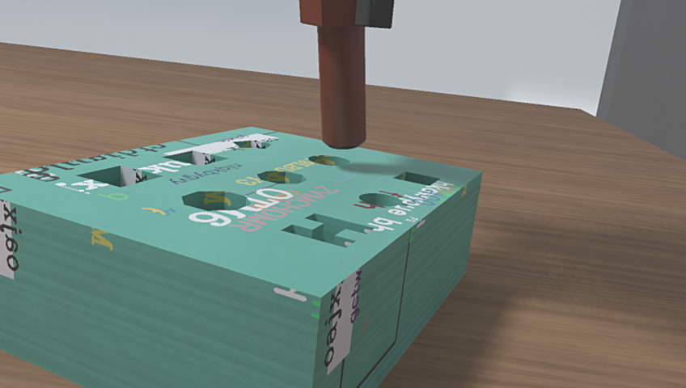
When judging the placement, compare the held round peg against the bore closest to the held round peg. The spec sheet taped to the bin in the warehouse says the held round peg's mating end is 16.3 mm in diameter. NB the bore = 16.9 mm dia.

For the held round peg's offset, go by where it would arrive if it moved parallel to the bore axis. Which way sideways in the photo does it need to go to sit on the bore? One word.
left

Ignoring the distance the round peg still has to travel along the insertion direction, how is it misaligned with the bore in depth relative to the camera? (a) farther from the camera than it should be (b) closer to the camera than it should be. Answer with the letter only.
b

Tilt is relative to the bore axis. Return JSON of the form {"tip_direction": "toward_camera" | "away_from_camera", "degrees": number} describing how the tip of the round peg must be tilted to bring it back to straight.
{"tip_direction": "toward_camera", "degrees": 7}

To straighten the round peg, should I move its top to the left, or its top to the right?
Top to the right

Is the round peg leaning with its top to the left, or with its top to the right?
Top to the left

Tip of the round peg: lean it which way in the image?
Left
